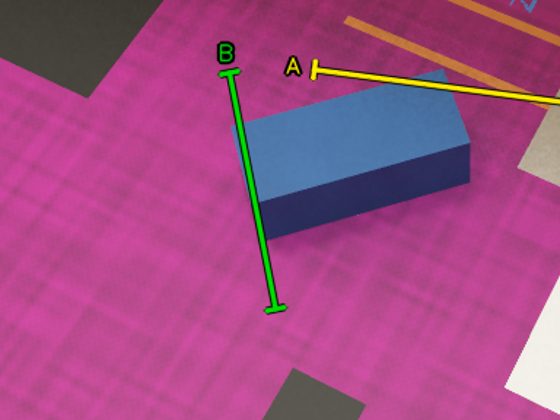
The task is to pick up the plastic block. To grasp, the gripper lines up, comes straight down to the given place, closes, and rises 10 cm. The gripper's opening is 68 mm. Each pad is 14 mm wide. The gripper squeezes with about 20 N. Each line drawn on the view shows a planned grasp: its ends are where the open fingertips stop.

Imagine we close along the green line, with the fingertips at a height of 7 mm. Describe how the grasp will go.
It's held firmly, and lifts cleanly.
